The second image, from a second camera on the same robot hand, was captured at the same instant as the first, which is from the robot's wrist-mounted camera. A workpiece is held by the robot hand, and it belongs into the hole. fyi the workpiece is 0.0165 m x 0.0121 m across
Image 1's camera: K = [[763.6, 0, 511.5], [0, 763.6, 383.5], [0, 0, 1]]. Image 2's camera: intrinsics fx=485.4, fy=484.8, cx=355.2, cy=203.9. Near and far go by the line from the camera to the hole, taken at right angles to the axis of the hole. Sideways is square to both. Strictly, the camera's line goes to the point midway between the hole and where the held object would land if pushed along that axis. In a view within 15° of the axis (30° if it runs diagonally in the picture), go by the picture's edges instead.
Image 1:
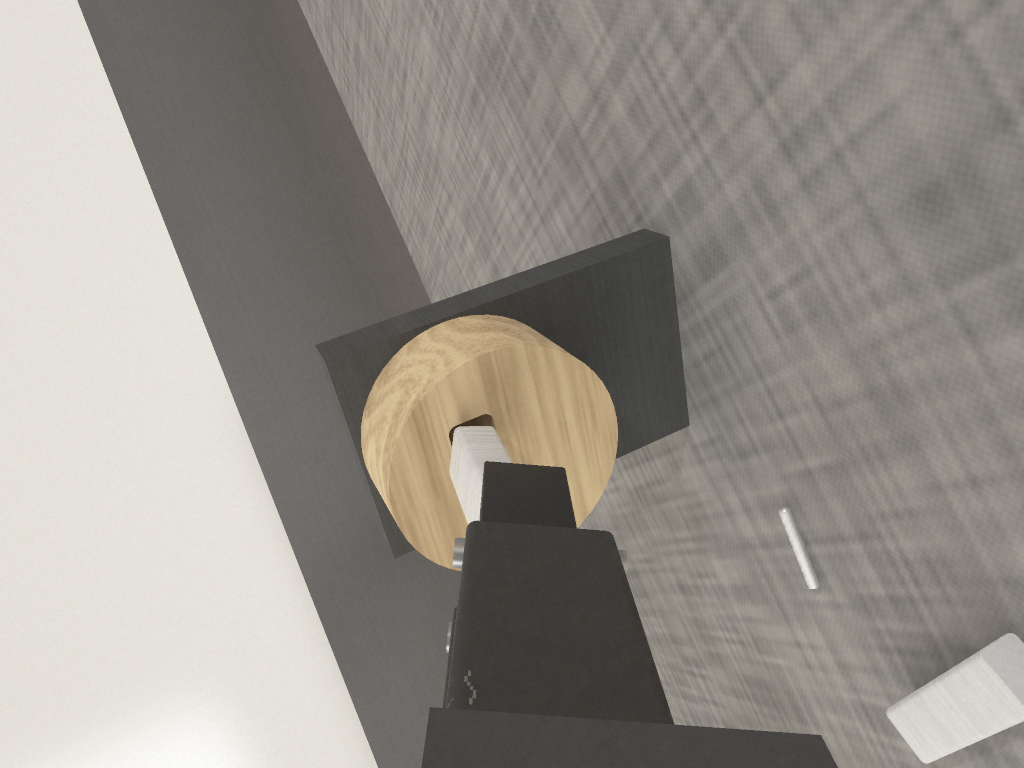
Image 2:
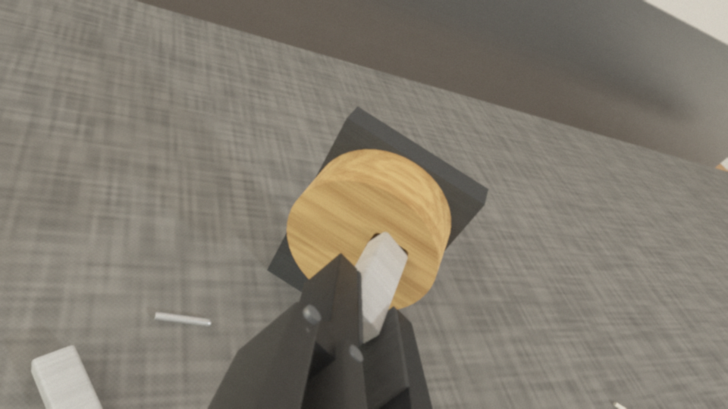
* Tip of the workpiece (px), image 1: (472, 451)
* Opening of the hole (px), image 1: (476, 446)
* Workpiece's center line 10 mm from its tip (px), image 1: (480, 469)
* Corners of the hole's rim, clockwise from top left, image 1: (446, 429), (491, 411), (504, 463), (461, 481)
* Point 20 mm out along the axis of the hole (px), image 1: (504, 478)
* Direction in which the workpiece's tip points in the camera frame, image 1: [-0.26, -0.42, 0.87]
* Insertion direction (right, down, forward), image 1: [-0.41, -0.35, 0.84]
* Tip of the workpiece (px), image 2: (387, 250)
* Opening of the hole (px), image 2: (386, 251)
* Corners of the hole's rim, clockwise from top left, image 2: (376, 230), (410, 252), (396, 270), (362, 249)
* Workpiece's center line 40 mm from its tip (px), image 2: (364, 300)
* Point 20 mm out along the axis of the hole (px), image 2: (372, 279)
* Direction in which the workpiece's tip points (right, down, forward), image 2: [0.28, -0.39, 0.88]
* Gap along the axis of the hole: 1 mm
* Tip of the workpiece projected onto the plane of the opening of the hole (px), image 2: (388, 248)
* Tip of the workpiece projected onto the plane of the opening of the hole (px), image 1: (470, 449)
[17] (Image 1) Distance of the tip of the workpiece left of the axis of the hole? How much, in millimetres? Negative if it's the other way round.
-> +2
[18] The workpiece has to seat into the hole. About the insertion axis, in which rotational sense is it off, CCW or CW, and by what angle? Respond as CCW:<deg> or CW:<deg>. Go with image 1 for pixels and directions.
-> CW:19
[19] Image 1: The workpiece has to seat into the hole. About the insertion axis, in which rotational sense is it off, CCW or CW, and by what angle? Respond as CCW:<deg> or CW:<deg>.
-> CW:19
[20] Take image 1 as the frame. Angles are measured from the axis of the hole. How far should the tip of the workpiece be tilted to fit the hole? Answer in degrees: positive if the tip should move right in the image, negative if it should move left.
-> -9°
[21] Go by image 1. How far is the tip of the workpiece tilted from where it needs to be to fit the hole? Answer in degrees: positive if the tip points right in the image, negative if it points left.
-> +9°
